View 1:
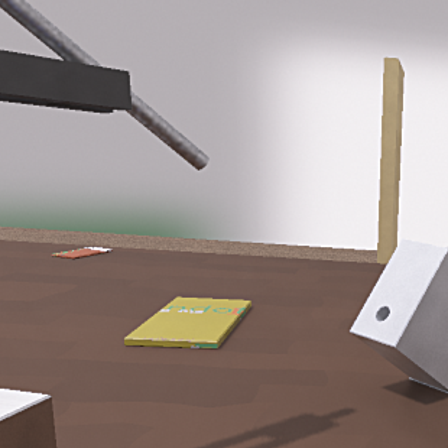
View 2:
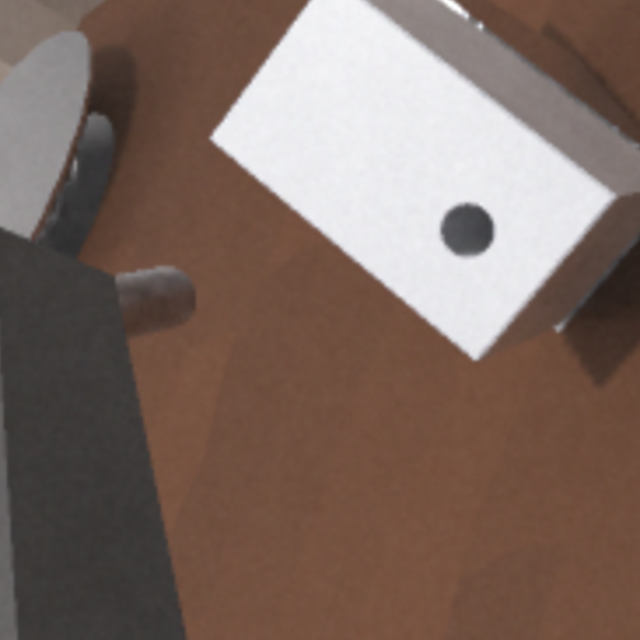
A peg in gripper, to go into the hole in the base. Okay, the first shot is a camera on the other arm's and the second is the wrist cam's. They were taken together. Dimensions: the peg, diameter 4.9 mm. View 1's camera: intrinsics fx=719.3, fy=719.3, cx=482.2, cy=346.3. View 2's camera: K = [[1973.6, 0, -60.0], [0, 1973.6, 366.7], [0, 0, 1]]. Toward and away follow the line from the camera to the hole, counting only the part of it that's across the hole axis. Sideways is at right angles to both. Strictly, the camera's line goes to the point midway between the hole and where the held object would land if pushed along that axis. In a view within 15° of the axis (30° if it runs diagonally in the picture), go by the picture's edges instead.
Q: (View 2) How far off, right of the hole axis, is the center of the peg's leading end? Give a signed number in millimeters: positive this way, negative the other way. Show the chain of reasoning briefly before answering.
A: Tip at (167, 297), hole at (467, 230)
Gap along the axis ≈ 89.2 mm
Pushed straight in, it lands at (462, 233)
Its miss has a component of 4.7 px left
Scale that way ≈ 8.46 px/mm
Offset = 4.7 / 8.46 = 0.6 mm
Final answer: -0.6
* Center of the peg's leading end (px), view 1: (202, 163)
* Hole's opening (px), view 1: (382, 313)
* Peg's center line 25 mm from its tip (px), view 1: (128, 101)
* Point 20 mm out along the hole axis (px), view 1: (350, 287)
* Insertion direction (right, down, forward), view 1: [0.46, 0.44, 0.77]
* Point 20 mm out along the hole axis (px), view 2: (419, 240)
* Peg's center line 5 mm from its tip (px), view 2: (142, 303)
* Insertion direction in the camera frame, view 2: [0.49, -0.12, 0.86]
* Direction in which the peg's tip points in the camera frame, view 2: [0.49, -0.11, 0.86]
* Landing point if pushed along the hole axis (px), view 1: (381, 312)
